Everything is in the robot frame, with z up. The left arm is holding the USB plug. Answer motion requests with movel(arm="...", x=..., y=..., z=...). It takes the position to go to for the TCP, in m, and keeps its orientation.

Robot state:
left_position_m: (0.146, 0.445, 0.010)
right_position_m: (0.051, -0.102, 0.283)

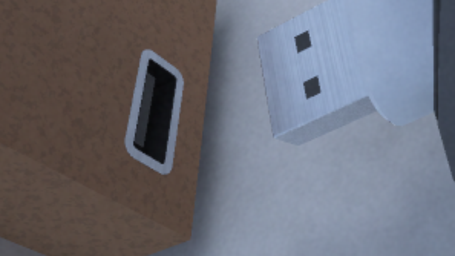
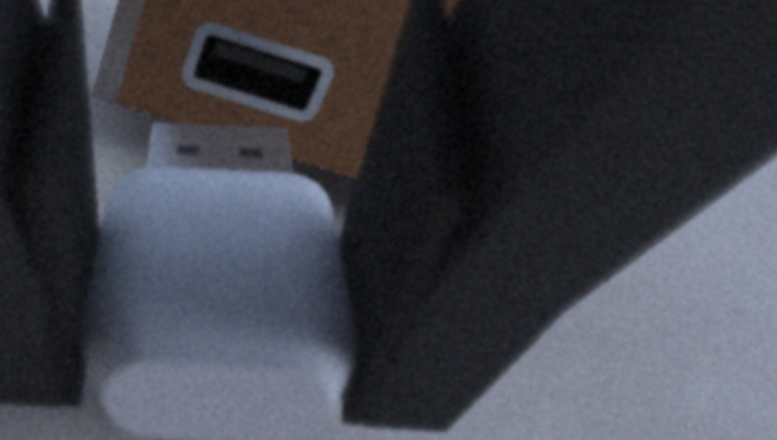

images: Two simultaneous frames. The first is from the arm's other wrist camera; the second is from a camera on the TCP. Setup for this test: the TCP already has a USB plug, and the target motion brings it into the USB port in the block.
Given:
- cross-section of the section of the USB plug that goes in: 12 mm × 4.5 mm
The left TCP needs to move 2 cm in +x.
movel(arm="left", x=0.166, y=0.445, z=0.010)
